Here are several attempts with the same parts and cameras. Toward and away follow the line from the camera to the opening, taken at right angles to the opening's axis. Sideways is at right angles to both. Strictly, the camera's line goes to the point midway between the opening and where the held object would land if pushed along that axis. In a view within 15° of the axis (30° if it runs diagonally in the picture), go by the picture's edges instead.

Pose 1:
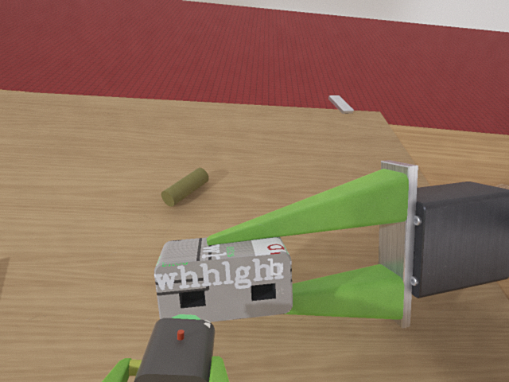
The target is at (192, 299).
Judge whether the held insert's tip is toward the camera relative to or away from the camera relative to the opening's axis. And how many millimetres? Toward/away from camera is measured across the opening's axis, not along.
2.2 mm toward

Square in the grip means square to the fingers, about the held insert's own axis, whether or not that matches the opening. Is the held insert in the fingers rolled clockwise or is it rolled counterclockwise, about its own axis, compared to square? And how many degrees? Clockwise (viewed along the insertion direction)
5° clockwise

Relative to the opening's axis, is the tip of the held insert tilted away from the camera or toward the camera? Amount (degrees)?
2° toward

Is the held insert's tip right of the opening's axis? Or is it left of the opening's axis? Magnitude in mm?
1.0 mm left
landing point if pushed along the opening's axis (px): (190, 294)

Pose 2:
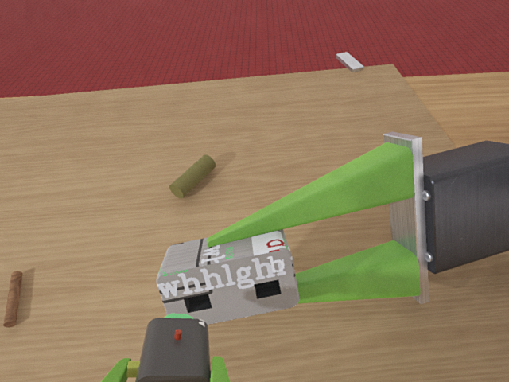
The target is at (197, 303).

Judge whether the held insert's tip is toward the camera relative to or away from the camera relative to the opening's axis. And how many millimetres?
6.1 mm toward

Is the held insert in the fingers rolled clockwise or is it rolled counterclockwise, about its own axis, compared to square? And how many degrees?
8° clockwise

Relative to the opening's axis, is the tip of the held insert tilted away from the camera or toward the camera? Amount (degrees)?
3° away

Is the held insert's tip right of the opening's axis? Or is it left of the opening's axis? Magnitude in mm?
6.7 mm left
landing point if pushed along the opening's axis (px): (185, 289)

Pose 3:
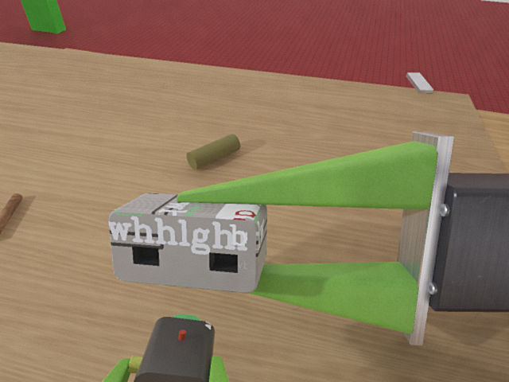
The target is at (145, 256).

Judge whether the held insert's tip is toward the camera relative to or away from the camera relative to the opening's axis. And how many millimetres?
6.3 mm away

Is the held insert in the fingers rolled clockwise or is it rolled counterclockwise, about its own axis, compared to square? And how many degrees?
9° clockwise

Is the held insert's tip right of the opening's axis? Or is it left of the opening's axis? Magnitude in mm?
28.1 mm right
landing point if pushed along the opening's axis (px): (192, 309)

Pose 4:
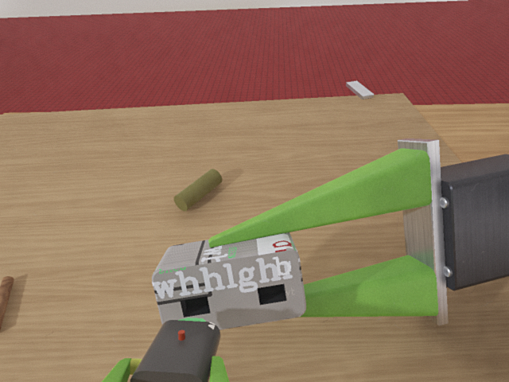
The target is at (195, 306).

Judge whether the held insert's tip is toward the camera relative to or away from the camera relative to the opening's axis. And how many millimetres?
2.0 mm away

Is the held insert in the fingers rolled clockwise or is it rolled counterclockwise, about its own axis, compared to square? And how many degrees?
0°

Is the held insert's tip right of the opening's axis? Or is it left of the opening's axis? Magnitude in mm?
1.5 mm right
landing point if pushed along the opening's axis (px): (197, 312)

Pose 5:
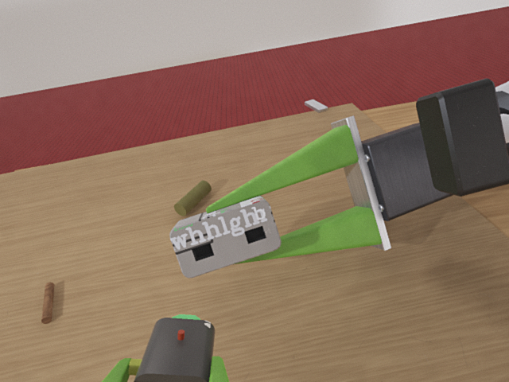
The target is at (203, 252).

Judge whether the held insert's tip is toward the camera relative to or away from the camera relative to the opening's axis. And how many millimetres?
9.1 mm away

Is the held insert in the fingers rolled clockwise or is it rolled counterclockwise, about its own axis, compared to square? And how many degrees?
6° clockwise

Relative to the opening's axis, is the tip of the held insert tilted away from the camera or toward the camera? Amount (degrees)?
10° toward
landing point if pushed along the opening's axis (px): (199, 267)

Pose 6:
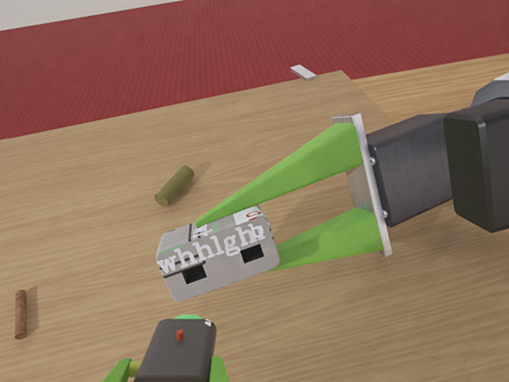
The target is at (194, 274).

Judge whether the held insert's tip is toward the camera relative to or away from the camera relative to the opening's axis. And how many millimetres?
3.5 mm toward

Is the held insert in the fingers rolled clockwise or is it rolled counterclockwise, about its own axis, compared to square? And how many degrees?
0°

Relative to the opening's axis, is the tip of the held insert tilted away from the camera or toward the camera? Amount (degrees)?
2° toward

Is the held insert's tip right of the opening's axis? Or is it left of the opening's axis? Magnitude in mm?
1.2 mm left
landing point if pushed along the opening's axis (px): (192, 268)

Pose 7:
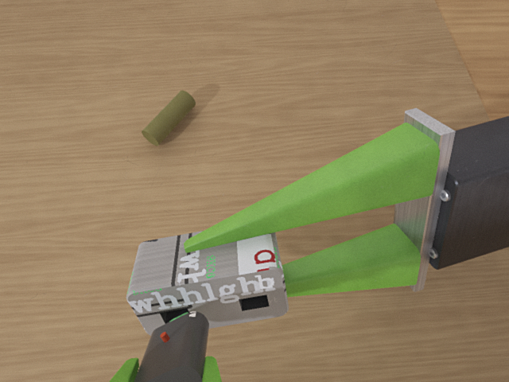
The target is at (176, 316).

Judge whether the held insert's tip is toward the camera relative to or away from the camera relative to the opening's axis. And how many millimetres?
3.4 mm toward

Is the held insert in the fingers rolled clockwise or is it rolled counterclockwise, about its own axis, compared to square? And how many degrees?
28° counterclockwise

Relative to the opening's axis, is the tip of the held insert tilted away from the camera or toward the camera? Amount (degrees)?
21° away

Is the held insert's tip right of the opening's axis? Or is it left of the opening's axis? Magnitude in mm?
2.8 mm right
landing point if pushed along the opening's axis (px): (183, 311)

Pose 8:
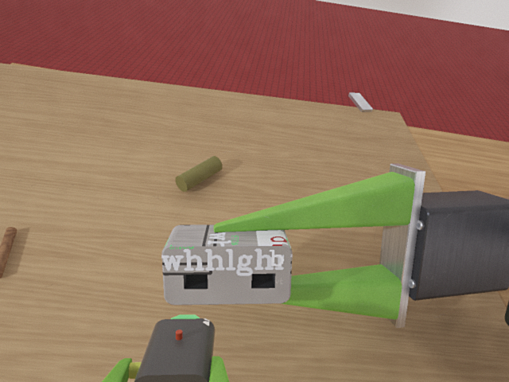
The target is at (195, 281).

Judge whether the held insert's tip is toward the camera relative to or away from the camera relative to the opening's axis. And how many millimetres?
0.0 mm

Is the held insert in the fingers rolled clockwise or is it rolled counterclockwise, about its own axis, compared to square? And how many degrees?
0°

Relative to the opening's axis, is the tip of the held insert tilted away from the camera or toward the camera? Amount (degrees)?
0°

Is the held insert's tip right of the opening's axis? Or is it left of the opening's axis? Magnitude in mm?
0.0 mm
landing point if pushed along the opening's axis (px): (195, 281)
